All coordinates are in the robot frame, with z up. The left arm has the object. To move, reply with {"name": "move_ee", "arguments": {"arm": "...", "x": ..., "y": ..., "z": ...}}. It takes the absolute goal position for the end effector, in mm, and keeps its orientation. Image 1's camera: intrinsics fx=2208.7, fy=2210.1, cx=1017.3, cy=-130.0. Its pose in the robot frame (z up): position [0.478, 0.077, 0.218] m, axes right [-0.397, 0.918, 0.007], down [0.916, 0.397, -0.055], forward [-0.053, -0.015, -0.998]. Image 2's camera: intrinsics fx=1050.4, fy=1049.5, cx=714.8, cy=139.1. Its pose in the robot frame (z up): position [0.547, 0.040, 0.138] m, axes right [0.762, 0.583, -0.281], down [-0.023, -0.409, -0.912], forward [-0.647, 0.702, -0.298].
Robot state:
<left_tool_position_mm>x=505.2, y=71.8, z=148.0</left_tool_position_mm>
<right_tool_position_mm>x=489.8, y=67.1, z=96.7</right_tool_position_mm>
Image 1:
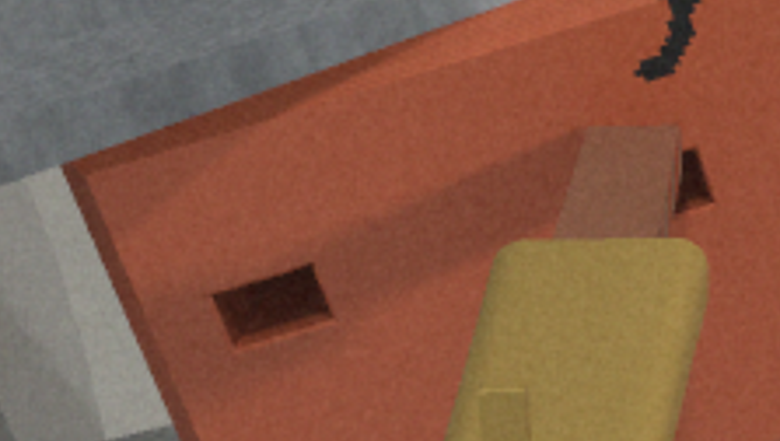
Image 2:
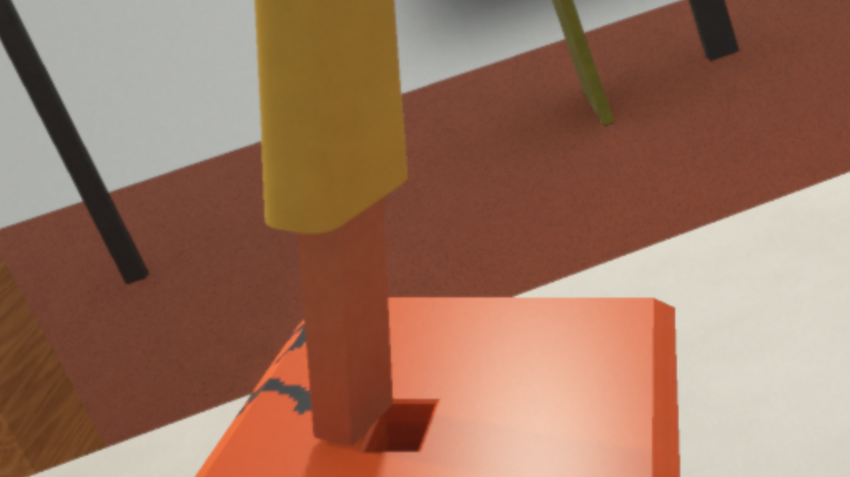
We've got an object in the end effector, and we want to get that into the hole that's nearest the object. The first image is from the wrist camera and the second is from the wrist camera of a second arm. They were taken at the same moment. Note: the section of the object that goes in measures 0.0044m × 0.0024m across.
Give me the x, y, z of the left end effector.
x=505.2, y=71.8, z=148.0
